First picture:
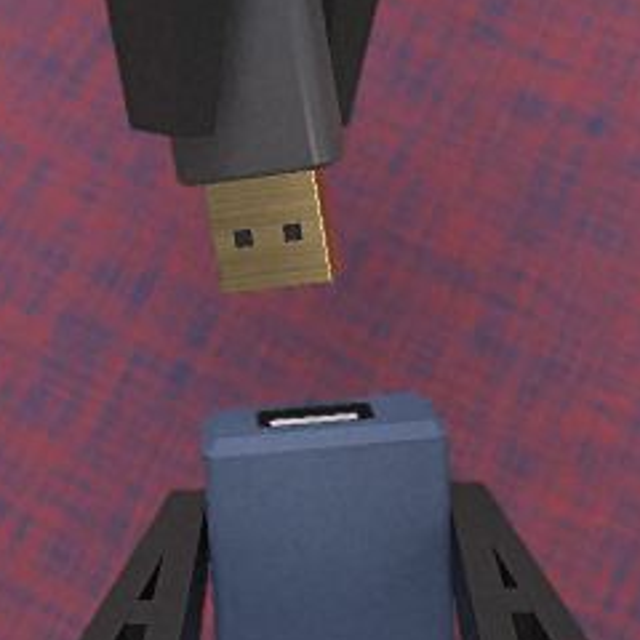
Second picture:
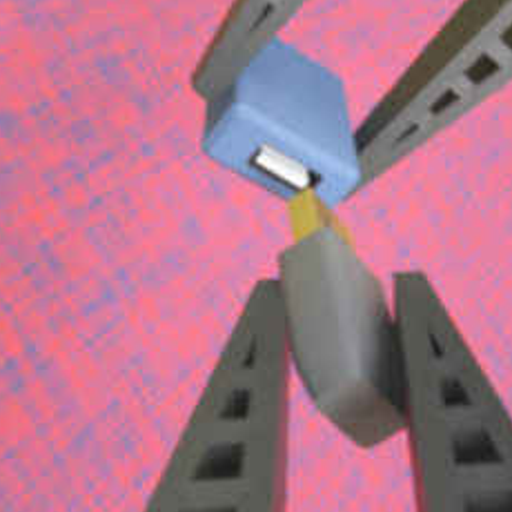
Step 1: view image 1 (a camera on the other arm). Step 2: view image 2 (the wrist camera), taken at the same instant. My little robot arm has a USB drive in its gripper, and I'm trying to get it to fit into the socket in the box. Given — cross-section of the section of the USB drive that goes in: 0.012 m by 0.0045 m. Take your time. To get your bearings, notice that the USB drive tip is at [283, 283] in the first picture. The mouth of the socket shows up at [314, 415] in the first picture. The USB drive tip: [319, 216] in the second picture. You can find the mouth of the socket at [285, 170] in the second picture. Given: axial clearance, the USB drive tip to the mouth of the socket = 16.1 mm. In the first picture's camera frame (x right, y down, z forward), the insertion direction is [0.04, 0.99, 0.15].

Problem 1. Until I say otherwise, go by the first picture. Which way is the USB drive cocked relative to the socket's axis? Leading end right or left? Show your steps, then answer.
Leading end at [283, 283]
20 mm back along its center line: [250, 94]
If it were straight, that would be at [273, 92]
The difference has a component of 23.2 px left
At about 9.84 px/mm, that's 23.2 / 9.84 = 2.4 mm
Its rear end leans asin(2.4 / 20) = 7° that way, so its leading end points right
So: right
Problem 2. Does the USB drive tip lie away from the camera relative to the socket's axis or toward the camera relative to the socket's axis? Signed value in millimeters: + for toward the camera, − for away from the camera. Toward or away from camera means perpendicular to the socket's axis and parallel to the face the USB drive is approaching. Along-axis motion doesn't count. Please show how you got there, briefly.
The first picture: leading end at [283, 283], socket at [314, 415]
The second picture: leading end at [319, 216], socket at [285, 170]
Let g be the gap along the axis, d the offset away from the first picture's camera, and s the offset to the right in the first picture
s ≈ -2.7 mm
In the first picture it looks 13.6 mm out along the axis: 0.94 g + 0.34 d = 13.6
In the second picture it looks 4.9 mm across the axis (right is positive): -0.67 d - 0.74 s = 4.9
Solving: g = 16.0 mm, d = -4.3 mm
So: 4.3
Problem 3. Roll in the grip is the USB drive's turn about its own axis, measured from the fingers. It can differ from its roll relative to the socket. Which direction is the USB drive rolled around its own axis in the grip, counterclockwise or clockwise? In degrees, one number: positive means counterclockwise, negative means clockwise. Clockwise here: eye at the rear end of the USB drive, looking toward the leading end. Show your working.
Across its leading end, its midline runs from [229, 289] to [338, 277]
Square in the fingers, that would run from [244, 281] to [324, 286]
So it's rolled about 31° counterclockwise
So: 31
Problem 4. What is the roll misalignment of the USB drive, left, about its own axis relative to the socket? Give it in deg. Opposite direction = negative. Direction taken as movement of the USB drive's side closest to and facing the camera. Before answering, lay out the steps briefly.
Across its leading end, its midline runs from [229, 289] to [338, 277]
Matched to the socket, that would run from [226, 294] to [339, 273]
So it's rolled about 20° left
So: 20
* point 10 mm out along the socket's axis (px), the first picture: [310, 327]
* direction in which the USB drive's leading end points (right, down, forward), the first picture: [0.16, 0.98, 0.15]
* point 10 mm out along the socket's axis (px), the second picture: [286, 203]
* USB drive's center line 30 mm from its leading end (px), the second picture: [352, 368]
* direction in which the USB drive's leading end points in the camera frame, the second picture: [-0.17, -0.51, 0.84]
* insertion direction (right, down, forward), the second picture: [-0.09, -0.44, 0.89]
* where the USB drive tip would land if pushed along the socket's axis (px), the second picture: [314, 161]
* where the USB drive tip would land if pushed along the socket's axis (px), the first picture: [290, 431]
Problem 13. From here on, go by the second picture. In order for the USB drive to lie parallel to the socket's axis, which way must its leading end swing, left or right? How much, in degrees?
right, 5°
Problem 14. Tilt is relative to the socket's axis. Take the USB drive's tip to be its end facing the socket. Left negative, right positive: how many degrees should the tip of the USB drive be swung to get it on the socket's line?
5°
